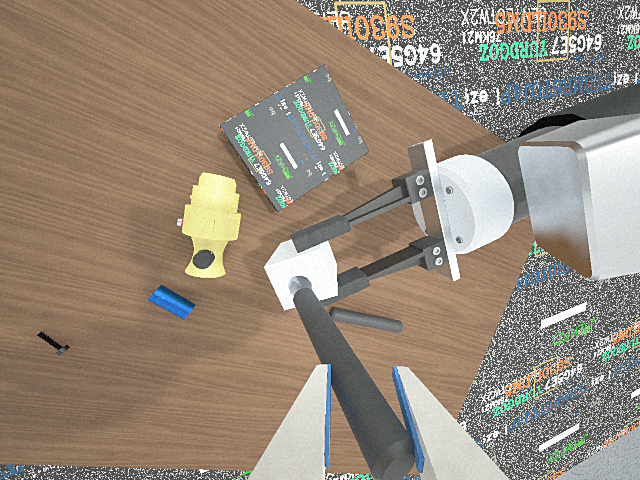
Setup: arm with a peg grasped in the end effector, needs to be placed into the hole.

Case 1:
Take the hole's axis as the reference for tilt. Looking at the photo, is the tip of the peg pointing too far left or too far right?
It's pointing too far left.

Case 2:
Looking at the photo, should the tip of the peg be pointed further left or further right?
It should be pointed further right.

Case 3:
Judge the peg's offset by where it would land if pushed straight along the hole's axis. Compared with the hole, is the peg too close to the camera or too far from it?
Too far

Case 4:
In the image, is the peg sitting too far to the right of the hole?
Yes

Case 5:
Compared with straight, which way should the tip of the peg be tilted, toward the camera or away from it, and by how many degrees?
Toward the camera, 8°
